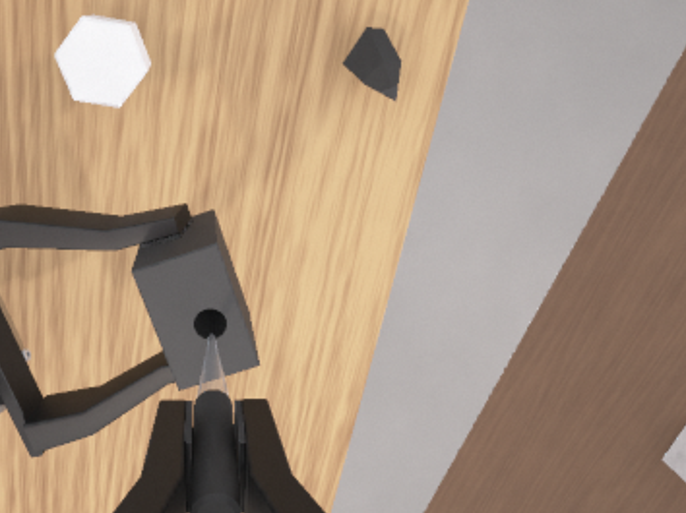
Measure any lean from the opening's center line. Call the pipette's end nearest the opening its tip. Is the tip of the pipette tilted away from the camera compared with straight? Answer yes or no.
yes
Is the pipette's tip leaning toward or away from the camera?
It's leaning away from the camera.
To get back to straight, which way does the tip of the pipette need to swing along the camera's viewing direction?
Toward the camera
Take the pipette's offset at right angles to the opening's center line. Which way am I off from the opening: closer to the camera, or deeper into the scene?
Deeper into the scene.
